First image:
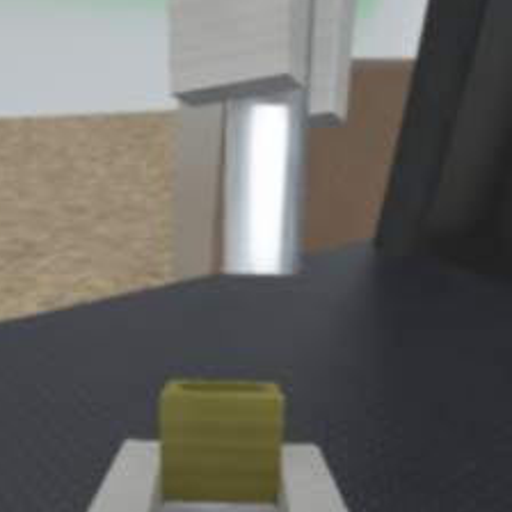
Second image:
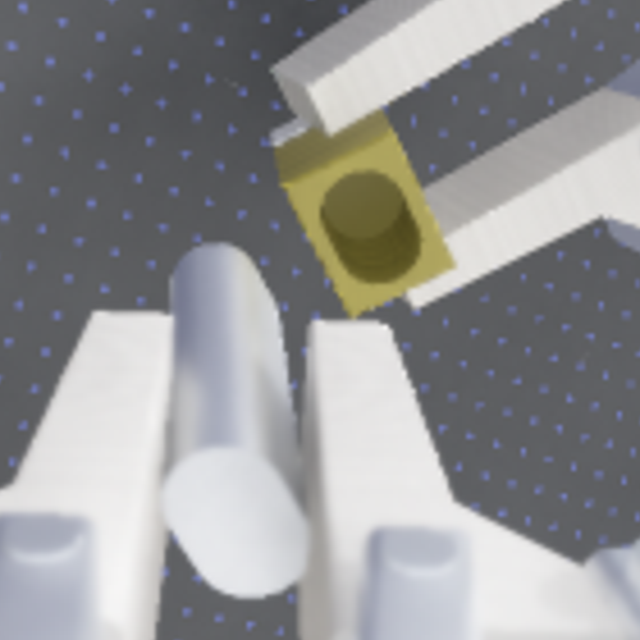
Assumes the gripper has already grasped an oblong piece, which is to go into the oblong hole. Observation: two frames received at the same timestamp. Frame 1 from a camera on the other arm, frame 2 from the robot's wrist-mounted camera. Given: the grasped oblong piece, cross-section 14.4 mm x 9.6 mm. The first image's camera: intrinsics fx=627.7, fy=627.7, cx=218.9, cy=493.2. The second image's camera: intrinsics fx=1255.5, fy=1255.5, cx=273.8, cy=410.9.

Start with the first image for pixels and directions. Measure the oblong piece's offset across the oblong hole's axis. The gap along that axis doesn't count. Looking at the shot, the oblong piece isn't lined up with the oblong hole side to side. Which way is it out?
Right
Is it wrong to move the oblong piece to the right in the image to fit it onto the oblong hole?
Yes
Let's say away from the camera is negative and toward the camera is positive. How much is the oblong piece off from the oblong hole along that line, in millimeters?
-17.5 mm
